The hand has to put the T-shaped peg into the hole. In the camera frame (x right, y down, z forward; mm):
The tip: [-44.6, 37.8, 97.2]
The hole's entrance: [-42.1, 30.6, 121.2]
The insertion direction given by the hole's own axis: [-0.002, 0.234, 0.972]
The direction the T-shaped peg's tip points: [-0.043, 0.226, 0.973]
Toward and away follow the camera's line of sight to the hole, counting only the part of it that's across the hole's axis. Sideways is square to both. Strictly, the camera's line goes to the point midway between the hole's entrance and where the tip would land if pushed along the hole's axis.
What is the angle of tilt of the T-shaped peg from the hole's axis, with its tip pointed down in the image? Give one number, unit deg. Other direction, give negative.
-1
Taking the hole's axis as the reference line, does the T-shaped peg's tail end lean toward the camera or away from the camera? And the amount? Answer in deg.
toward, 2°
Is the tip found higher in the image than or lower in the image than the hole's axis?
lower
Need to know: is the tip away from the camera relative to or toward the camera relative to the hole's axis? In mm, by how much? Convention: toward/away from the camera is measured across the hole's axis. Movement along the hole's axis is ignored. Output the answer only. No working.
away, 4.7 mm
